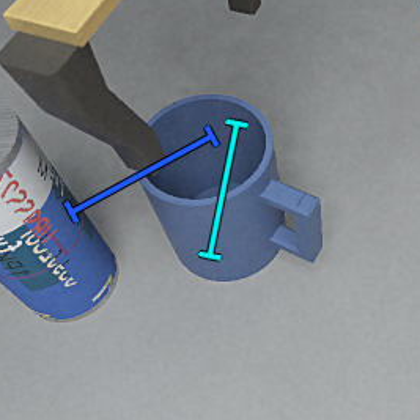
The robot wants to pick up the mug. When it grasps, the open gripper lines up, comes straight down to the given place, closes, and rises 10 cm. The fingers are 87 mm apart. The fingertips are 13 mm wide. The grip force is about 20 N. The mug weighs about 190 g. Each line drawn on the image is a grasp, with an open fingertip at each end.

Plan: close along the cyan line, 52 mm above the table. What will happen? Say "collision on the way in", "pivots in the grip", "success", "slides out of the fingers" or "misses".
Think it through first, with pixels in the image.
Open fingertips: (209, 255) and (236, 123)
Way in: clear.
The fingers overlap it by 34 mm from their tips.
Width at the pads: 69 mm
Once gripped, the pads press on it head-on.
Weight: about 190 g
Center of mass: (229, 201), 1 mm horizontally from the middle of where it's gripped
The pads can hold that.
Answer: success
